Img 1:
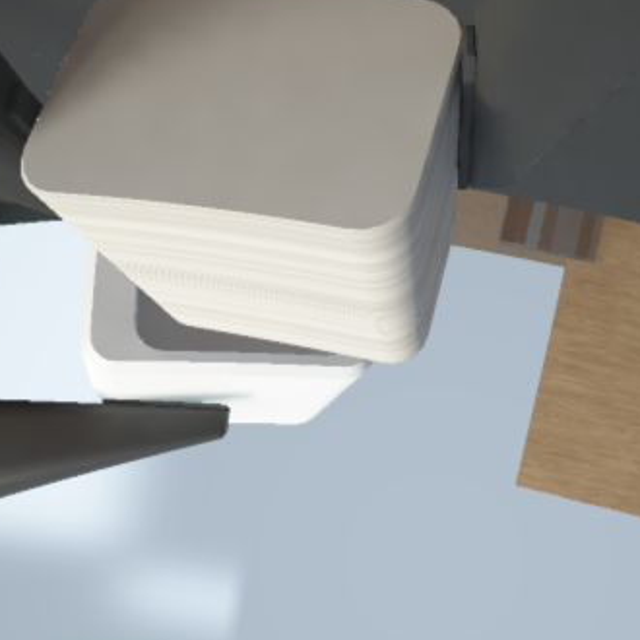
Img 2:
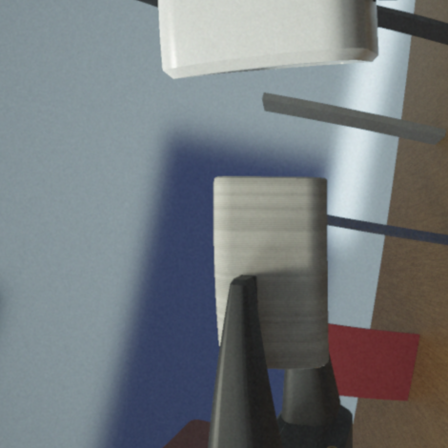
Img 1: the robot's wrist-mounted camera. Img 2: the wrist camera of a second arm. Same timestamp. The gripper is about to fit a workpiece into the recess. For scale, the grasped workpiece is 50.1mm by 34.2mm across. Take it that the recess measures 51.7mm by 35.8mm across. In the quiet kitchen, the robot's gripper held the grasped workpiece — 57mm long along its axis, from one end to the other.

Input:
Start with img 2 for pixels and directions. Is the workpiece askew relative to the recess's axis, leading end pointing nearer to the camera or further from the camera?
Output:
further

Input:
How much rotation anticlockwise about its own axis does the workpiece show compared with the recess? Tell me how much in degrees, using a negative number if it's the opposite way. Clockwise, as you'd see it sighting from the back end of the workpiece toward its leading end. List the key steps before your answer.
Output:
Across its leading end, its midline runs from [228, 181] to [322, 182]
Matched to the recess, that would run from [232, 182] to [321, 181]
So it's rolled about 14° clockwise
Final answer: -14

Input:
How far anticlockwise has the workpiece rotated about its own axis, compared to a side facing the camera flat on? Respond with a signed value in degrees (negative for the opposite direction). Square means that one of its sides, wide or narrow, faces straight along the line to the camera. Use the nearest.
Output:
5

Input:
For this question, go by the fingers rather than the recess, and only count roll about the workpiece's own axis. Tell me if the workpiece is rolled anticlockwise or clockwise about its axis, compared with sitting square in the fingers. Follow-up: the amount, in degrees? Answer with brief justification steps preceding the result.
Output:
Across its leading end, its midline runs from [228, 181] to [322, 182]
Square in the fingers, that would run from [232, 182] to [321, 181]
So it's rolled about 14° clockwise
Final answer: clockwise, 14 degrees

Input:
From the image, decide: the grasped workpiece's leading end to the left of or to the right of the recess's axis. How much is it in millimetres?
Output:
left, 7.2 mm

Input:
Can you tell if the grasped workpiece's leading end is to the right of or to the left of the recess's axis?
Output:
left

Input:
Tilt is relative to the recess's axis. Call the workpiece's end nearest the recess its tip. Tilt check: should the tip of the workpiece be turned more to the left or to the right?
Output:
left

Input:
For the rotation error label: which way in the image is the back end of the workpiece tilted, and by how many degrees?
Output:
Left, 7°

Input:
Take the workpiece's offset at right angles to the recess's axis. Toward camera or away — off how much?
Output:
9.1 mm away from the camera.

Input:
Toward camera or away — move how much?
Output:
9.1 mm toward the camera.
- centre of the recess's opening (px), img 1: [248, 279]
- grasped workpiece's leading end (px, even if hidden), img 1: [308, 256]
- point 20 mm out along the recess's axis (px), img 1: [260, 245]
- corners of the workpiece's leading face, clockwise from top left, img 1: [212, 163], [459, 203], [417, 368], [161, 318]
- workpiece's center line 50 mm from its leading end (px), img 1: [245, 114]
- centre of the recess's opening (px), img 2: [287, 66]
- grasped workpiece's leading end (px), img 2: [275, 181]
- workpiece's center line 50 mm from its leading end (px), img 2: [277, 322]
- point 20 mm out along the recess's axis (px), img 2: [292, 130]
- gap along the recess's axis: 38.6 mm
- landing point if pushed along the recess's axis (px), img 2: [264, 69]
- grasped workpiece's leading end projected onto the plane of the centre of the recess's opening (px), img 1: [274, 319]

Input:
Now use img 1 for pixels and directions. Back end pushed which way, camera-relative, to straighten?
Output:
Away from the camera.

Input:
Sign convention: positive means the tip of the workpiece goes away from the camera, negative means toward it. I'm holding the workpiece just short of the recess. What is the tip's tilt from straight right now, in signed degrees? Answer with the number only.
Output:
8

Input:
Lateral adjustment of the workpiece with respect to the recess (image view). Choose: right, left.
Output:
Left

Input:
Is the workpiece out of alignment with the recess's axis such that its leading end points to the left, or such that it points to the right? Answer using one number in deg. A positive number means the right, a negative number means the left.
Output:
19

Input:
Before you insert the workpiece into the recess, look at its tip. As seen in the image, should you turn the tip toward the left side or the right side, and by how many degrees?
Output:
The left side, 19 degrees
